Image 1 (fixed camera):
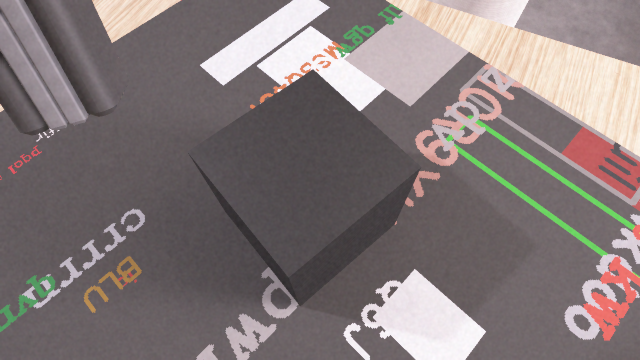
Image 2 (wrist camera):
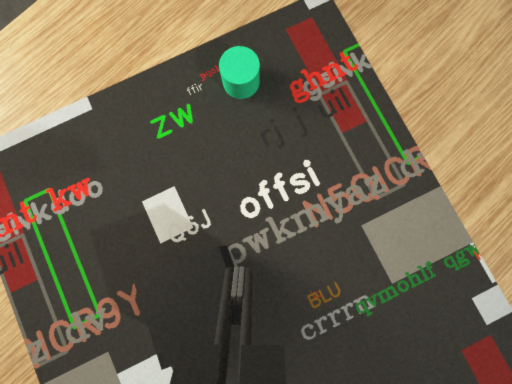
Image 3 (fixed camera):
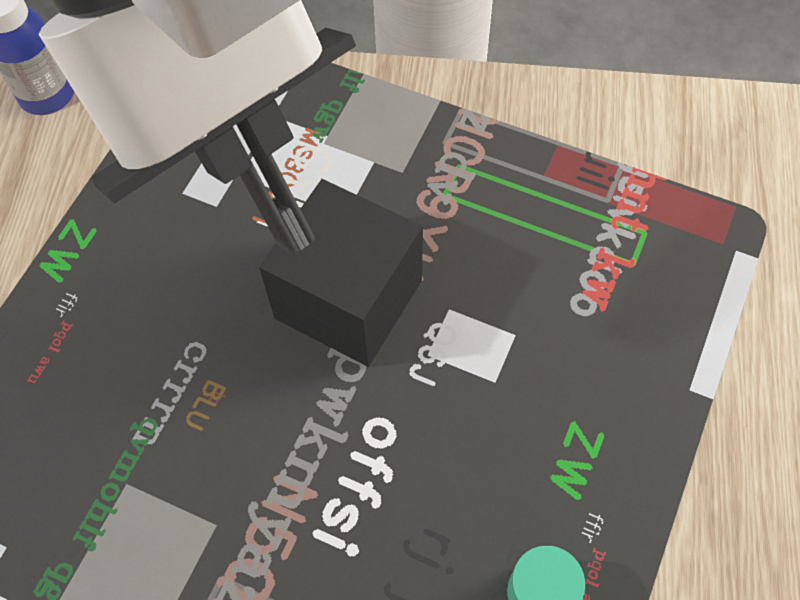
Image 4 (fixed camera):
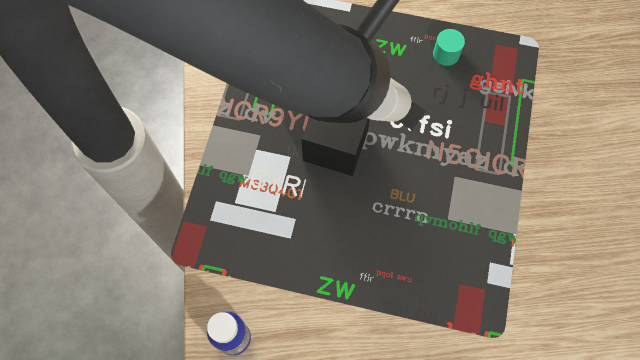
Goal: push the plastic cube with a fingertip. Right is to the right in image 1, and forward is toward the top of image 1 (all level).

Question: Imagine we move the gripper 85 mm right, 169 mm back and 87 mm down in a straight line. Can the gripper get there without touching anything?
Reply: Yes.
